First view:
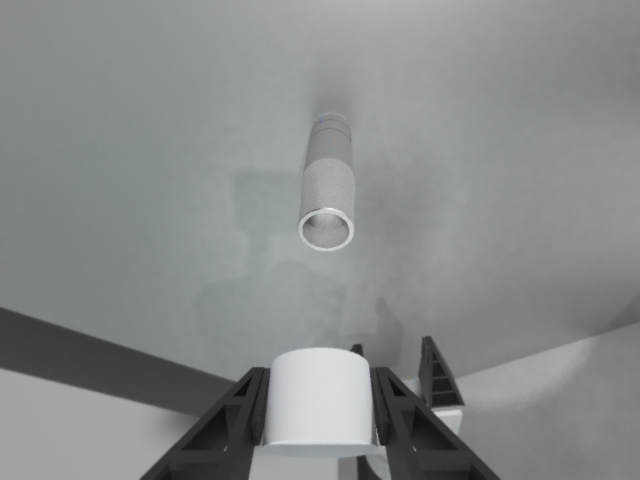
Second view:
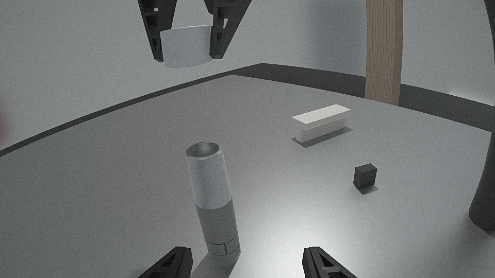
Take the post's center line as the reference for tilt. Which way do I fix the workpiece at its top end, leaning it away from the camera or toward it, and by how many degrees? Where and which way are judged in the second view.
Away from the camera, 4°
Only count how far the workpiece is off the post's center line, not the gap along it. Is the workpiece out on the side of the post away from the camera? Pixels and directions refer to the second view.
No
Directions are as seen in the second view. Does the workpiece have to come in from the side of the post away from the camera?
No
